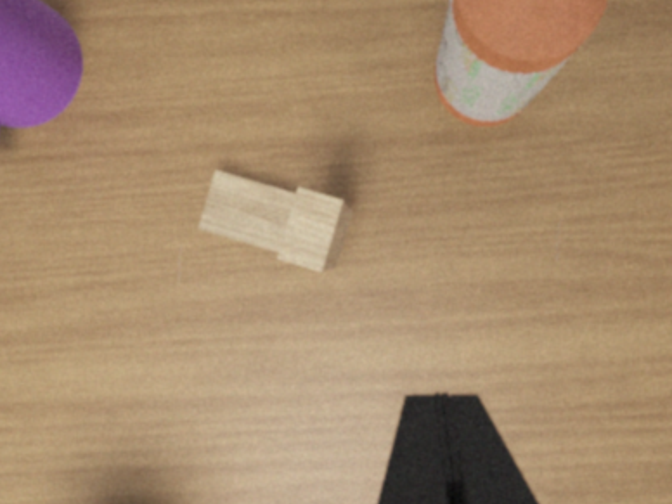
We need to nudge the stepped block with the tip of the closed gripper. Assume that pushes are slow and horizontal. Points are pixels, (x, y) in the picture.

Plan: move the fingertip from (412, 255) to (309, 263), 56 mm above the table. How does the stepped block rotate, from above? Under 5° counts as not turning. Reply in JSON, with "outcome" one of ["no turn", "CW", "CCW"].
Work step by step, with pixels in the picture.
In the picture, it goes mostly left.
The center of mass is at (300, 226). Projected to the push's height, it's at (290, 223).
The push's line passes below the center of mass.
Pushing left, below the center of mass, turns it clockwise.
Answer: {"outcome": "CW"}
